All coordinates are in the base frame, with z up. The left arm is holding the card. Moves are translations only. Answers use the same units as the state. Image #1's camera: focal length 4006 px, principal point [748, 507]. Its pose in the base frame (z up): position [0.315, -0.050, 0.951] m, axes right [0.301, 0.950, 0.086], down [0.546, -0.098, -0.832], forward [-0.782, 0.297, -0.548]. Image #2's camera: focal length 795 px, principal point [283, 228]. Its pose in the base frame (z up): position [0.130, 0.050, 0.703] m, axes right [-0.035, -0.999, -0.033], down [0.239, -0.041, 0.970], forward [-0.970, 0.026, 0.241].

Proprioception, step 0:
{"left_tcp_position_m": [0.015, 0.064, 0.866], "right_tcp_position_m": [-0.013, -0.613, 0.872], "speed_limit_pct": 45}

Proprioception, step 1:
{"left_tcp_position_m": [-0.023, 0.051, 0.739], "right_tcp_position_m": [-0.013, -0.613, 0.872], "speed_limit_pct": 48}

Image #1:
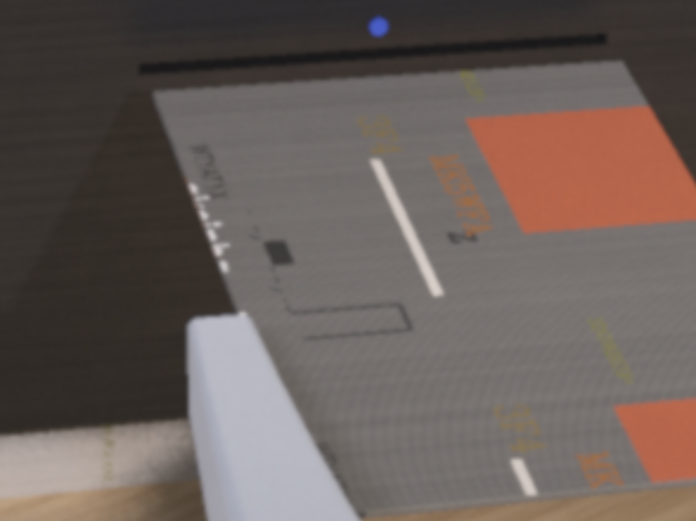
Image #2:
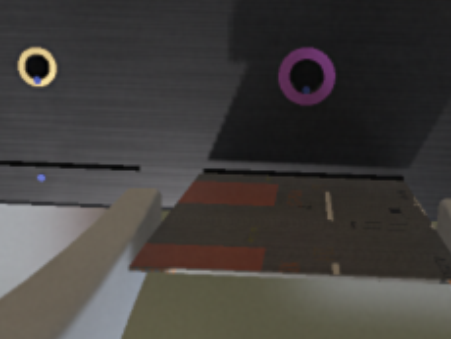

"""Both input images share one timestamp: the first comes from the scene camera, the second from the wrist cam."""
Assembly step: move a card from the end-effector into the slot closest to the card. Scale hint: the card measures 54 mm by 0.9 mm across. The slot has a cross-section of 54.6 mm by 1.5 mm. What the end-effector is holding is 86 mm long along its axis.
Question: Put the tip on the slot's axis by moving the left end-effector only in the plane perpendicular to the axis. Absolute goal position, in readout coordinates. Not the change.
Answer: [-0.023, 0.051, 0.739]

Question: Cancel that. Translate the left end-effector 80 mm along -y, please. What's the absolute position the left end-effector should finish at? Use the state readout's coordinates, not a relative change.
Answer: [-0.023, -0.029, 0.739]
